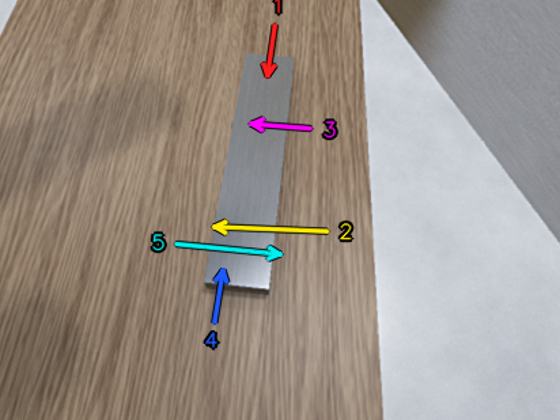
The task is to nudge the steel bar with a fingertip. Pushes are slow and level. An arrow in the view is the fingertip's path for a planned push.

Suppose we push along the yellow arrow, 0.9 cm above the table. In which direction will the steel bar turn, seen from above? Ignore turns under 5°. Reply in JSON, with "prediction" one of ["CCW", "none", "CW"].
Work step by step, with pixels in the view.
The push goes from [327, 231] to [214, 226].
In the view, it goes mostly left.
The center of mass is at [256, 159].
The push's line passes below the center of mass.
Pushing left, below the center of mass, turns it clockwise.
Answer: {"prediction": "CW"}
